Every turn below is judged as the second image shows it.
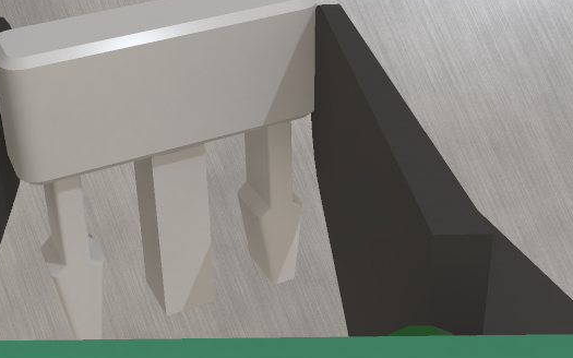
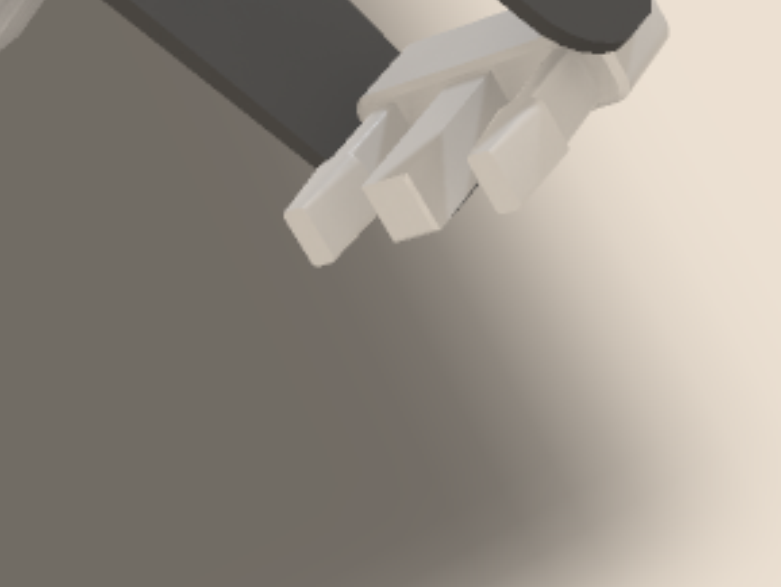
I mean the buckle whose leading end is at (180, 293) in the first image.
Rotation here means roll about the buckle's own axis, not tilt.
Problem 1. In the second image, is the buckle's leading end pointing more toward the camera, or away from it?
toward
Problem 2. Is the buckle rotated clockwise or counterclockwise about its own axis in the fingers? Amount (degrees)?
clockwise, 23°
